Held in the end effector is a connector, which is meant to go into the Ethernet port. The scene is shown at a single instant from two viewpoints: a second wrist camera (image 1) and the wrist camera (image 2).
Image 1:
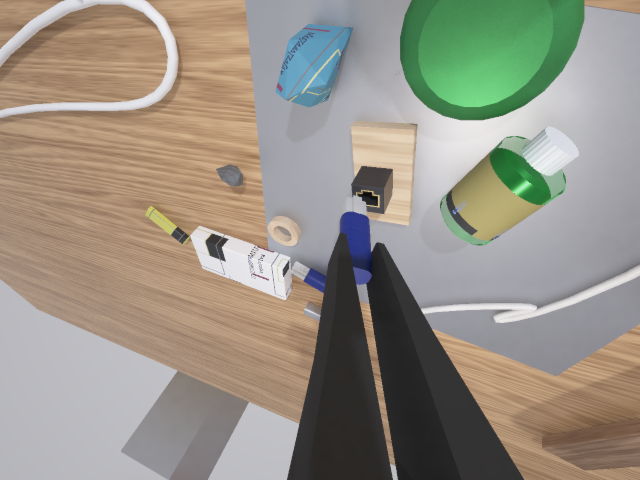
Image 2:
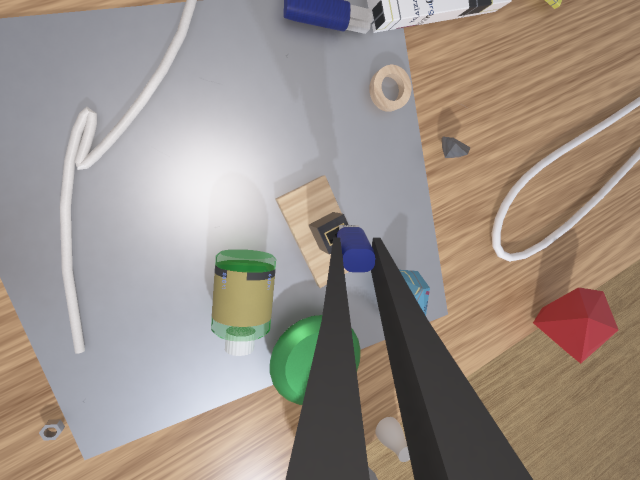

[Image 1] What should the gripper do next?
Tilt the connector's rear end 17.5° to the left and 7.9° away from the viewer, pivoting on its leading end. Twist it 24.0° anticlockwise, as seen from its rear end. Shift the connector 0.0059 m to the right and 0.0028 m toward the viewer. Then slide it straight in.
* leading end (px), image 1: (354, 203)
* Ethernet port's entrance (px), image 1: (367, 199)
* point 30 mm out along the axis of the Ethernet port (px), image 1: (350, 234)
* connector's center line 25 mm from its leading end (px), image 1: (354, 233)
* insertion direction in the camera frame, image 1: [0.39, -0.67, 0.63]
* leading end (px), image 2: (348, 230)
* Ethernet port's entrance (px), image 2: (336, 234)
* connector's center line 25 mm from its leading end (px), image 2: (352, 242)
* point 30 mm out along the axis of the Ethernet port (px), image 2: (356, 241)
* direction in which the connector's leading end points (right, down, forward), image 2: [0.00, -0.28, 0.96]
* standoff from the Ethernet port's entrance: 0.0046 m
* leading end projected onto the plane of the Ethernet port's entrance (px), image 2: (345, 229)
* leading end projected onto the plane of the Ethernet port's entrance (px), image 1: (356, 198)
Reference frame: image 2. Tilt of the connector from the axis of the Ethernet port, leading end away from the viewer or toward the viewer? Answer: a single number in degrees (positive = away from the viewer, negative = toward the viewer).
14.1
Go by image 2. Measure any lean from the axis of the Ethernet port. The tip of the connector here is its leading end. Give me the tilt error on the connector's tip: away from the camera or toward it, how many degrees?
Away from the camera, 14.1°
